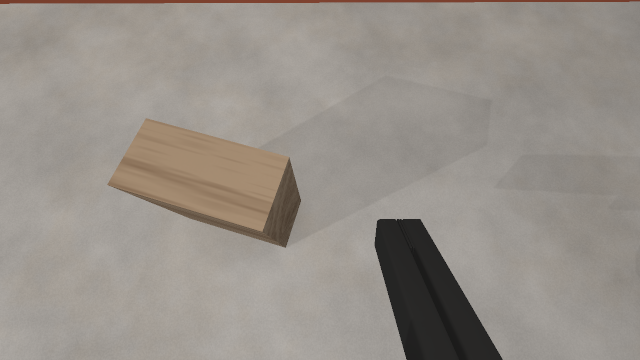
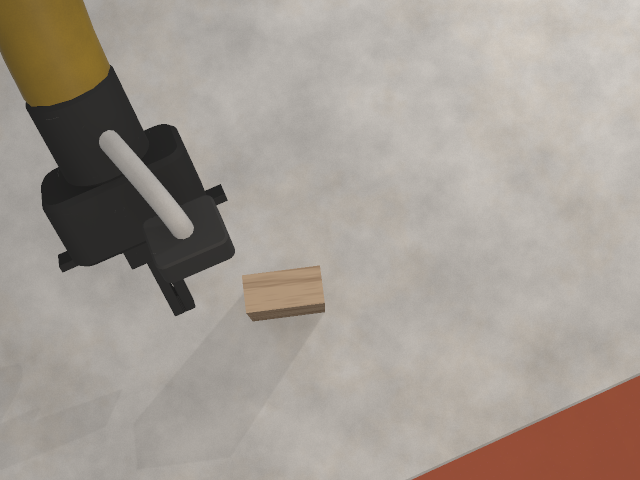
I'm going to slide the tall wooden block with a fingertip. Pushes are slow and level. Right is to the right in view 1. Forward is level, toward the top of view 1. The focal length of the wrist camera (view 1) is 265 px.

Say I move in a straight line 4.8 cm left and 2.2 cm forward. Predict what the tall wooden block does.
It slides, and turns counterclockwise by about 10° (seen from above).
